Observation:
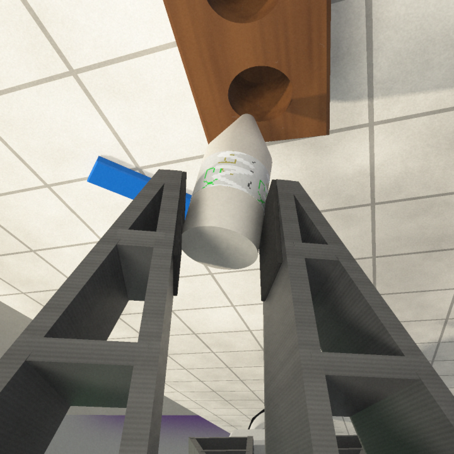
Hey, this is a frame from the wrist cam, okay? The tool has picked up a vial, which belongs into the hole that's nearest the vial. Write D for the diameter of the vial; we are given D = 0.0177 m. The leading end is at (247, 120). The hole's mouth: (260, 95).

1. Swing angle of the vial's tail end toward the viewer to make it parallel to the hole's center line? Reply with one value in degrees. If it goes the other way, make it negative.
0.7

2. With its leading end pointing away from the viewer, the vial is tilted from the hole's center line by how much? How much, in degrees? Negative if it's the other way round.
-0.7

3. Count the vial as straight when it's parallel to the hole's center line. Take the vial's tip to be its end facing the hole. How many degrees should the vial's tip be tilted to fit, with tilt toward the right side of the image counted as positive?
-7.0°

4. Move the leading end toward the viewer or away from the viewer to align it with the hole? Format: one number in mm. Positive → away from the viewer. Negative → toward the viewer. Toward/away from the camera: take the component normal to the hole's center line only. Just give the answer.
-3.1

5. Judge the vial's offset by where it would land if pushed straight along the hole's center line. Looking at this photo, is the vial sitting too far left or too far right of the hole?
It's sitting too far left.

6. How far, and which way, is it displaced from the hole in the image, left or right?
3.5 mm left

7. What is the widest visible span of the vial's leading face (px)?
16 px

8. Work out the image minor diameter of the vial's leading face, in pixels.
12 px

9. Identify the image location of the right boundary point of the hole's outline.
(293, 95)

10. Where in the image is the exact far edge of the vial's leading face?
(247, 126)

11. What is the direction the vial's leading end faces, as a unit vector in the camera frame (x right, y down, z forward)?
[0.18, -0.81, 0.56]

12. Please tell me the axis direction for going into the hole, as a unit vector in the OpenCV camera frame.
[0.06, -0.81, 0.58]

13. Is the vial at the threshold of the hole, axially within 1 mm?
No

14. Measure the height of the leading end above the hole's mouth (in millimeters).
7.0 mm

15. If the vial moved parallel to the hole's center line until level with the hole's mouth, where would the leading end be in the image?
(247, 104)
